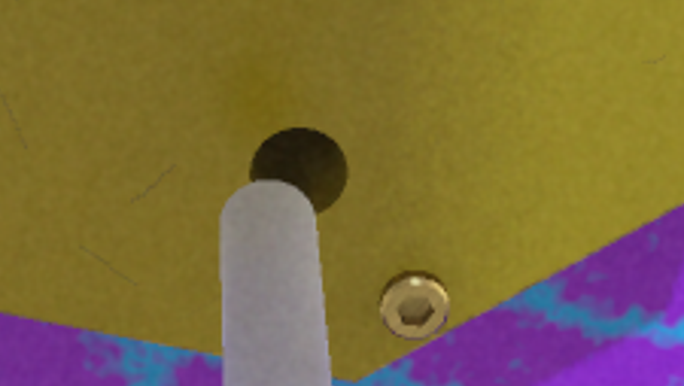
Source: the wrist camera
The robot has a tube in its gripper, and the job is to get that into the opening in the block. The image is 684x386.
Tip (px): [267, 224]
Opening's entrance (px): [298, 173]
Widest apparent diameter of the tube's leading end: 96 px
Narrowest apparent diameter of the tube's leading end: 87 px
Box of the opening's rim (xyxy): [249, 127, 347, 218]
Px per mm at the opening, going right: 11.0
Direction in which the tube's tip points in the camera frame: [-0.01, -0.57, 0.82]
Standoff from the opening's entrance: 13.0 mm
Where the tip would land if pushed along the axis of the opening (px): [264, 161]
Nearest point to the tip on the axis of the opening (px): [304, 236]
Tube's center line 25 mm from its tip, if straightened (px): [276, 365]
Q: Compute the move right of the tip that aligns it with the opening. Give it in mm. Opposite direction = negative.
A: +3.1
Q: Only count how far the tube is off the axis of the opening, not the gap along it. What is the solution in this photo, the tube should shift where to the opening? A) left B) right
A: B
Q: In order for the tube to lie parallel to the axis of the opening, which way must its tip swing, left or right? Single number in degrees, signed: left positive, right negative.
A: 0
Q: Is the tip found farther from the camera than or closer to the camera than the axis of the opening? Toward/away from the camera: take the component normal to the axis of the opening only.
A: Closer
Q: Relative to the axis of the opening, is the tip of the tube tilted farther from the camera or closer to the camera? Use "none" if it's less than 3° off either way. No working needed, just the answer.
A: none
